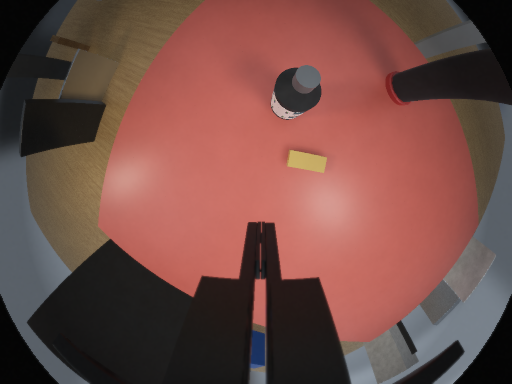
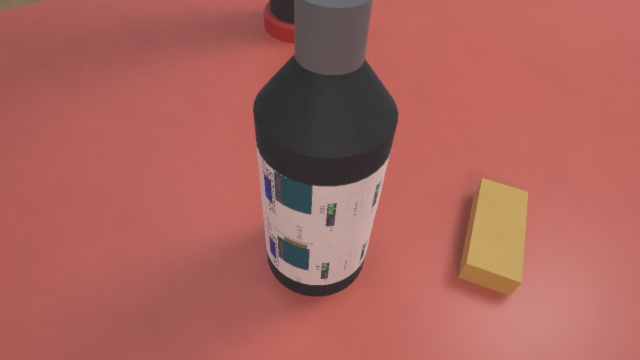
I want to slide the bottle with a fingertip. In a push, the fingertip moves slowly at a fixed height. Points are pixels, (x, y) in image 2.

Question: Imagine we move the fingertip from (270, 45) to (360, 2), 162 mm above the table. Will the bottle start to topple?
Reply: Yes
